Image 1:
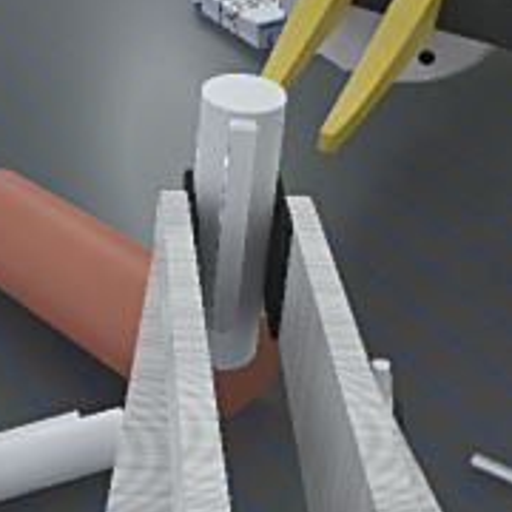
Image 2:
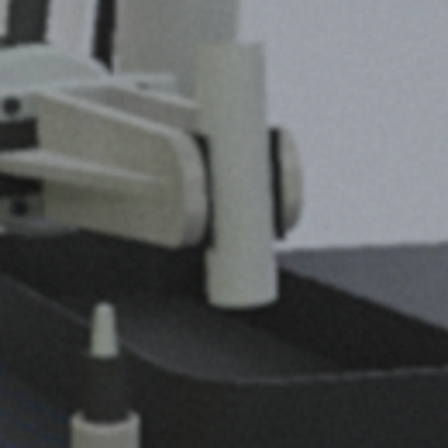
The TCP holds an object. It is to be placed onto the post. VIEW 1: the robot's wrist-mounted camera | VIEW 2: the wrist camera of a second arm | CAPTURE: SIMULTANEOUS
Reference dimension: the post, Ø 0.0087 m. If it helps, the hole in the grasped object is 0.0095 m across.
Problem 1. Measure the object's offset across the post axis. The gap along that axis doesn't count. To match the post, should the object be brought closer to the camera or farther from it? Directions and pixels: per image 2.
Closer
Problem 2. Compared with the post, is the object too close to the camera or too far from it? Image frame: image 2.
Too far
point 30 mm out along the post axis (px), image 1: x=393, y=188
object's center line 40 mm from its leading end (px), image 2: x=230, y=69
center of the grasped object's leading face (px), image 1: x=217, y=345
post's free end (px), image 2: x=104, y=307
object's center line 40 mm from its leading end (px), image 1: x=241, y=120
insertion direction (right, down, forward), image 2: [-0.05, 0.93, 0.36]
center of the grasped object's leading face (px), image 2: x=243, y=299
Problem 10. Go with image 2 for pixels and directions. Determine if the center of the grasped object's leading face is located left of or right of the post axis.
right
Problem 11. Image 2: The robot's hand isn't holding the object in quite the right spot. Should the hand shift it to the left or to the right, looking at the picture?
It should shift it to the left.
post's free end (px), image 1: x=380, y=364
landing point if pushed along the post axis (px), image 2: x=243, y=302
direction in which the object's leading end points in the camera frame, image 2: [0.04, 0.94, 0.33]
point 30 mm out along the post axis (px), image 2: x=104, y=132
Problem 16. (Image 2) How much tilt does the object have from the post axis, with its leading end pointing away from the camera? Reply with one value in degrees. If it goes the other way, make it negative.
-2
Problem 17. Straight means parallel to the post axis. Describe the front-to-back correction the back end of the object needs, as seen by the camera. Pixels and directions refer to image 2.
Leaning toward the camera
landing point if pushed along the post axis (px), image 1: x=217, y=349
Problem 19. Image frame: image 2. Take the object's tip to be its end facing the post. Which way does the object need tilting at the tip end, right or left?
Left
